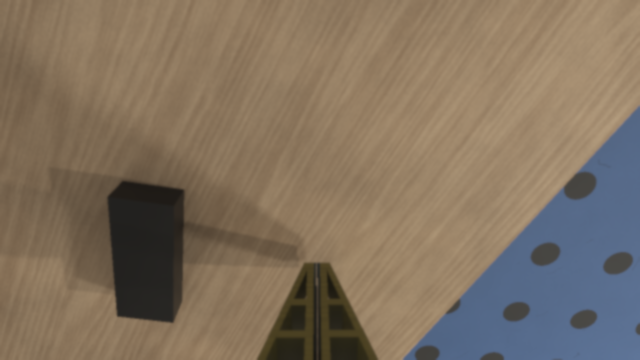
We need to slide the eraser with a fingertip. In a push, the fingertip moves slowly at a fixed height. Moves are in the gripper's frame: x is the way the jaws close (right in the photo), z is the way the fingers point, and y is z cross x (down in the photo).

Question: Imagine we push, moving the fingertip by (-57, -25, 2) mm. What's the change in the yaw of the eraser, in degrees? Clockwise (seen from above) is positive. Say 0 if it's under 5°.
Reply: -30

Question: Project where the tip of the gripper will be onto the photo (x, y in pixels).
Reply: (148, 216)

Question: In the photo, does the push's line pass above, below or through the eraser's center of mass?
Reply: Above it

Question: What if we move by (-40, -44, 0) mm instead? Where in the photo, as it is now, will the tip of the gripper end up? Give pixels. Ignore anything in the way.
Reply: (188, 170)
